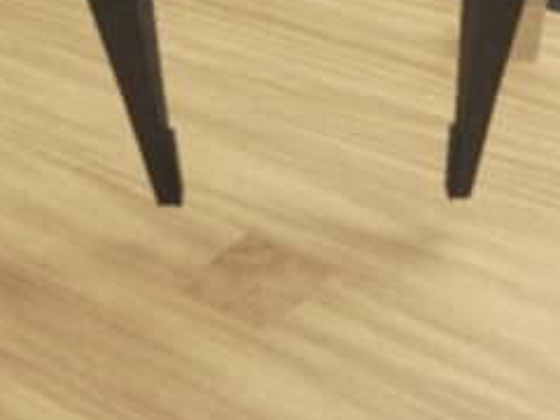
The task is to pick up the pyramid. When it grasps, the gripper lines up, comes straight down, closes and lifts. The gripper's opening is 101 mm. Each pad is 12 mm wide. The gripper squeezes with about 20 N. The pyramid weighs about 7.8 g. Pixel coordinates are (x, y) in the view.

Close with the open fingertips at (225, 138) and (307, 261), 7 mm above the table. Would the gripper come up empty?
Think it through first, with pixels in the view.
Way in: a finger hits the pyramid at (294, 261).
Answer: Yes
